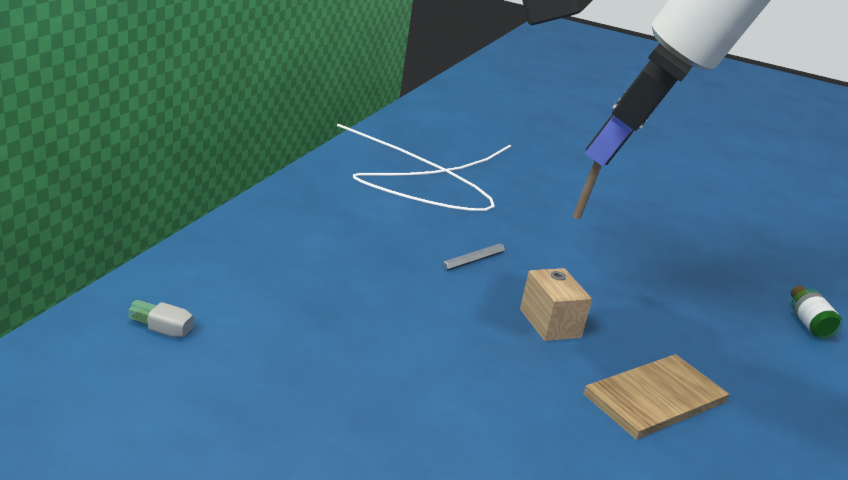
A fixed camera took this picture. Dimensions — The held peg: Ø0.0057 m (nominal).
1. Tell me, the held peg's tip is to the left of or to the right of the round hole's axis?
right
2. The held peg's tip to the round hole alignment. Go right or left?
left
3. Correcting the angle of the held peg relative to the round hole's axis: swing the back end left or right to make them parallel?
left
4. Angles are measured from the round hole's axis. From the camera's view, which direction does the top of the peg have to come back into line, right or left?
Left
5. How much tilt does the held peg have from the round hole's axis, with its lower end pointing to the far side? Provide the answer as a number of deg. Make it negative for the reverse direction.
3
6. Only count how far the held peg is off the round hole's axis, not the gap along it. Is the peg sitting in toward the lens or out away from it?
out
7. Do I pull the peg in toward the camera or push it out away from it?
Pull it in toward the camera, 6 mm.
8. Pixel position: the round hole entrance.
(558, 274)
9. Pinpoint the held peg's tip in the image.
(576, 217)
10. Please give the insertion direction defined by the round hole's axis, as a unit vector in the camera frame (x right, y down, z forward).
[-0.14, 0.87, 0.47]
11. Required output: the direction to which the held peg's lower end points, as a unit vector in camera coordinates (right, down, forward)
[-0.24, 0.82, 0.53]
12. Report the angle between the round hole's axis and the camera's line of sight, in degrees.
62°
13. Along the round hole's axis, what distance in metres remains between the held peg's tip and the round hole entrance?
0.043 m
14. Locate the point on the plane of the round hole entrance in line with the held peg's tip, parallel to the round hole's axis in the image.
(562, 271)
